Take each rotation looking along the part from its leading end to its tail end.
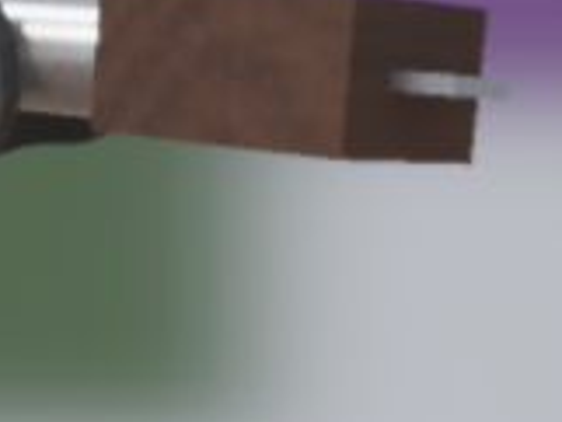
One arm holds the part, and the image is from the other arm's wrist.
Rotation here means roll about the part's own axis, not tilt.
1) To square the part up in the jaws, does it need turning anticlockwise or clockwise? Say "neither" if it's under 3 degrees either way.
anticlockwise
